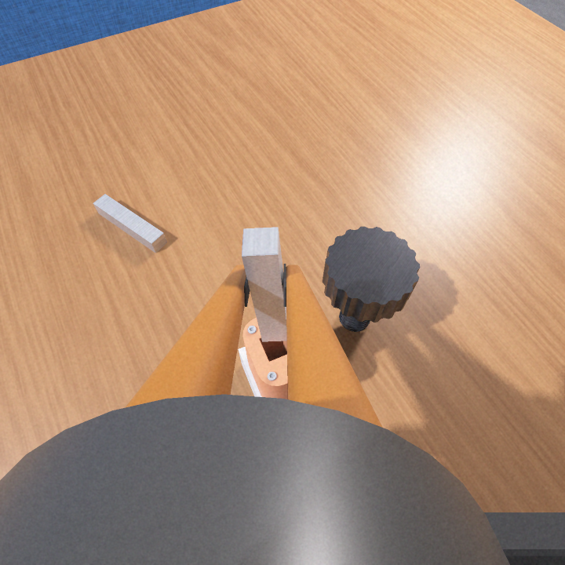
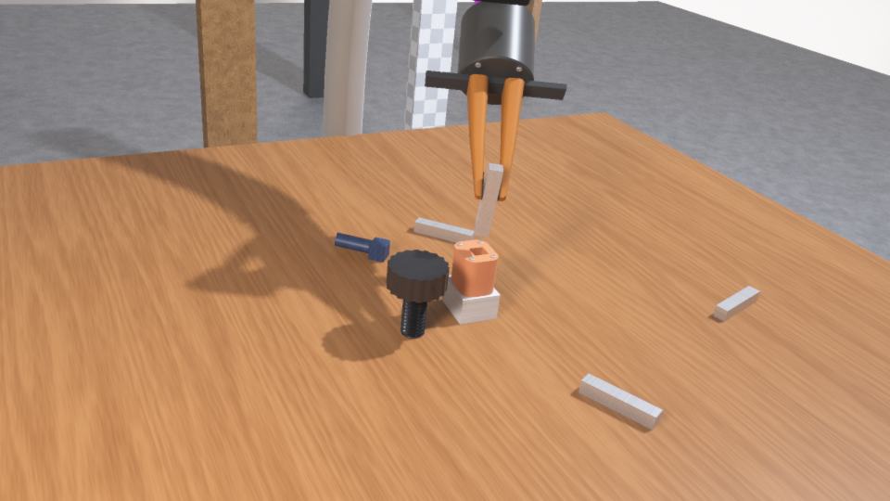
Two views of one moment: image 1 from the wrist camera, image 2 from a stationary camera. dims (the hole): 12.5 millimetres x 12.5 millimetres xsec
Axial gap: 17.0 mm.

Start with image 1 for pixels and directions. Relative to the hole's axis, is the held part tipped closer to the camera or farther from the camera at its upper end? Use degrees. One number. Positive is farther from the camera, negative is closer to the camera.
+3

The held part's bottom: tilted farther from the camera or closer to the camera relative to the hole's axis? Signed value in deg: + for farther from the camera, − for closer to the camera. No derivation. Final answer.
-3

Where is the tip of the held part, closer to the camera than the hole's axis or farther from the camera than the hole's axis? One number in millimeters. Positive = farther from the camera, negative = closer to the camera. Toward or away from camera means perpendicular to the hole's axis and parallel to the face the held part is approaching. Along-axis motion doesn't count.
0.0

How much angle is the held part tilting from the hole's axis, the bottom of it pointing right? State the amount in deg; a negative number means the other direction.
+4

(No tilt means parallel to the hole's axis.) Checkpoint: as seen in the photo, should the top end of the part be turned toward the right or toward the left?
right

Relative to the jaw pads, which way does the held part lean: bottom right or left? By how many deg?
4° right

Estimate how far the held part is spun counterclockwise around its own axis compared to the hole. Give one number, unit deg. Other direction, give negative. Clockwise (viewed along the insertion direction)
-23

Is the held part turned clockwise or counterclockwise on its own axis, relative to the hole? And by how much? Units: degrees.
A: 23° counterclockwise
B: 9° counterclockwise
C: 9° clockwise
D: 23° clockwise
D

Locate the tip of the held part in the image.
[275, 329]

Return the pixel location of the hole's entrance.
[276, 344]

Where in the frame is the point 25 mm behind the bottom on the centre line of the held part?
[270, 299]

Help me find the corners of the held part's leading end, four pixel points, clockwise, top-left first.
[263, 318], [288, 317], [289, 341], [262, 342]

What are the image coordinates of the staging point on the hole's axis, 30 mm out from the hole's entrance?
[275, 316]

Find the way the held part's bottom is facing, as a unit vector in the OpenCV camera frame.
[0.07, 0.56, 0.82]

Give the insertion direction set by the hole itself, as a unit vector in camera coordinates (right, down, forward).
[0.00, 0.52, 0.86]

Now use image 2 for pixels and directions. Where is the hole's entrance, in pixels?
[478, 251]

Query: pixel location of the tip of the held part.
[481, 232]

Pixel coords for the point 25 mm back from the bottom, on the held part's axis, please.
[487, 206]

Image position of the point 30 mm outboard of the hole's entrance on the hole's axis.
[483, 218]

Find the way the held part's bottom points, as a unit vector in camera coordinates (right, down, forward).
[-0.17, 0.84, 0.52]

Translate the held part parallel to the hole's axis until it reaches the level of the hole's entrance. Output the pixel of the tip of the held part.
[478, 251]

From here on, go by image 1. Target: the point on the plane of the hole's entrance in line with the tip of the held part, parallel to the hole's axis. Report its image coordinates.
[276, 344]
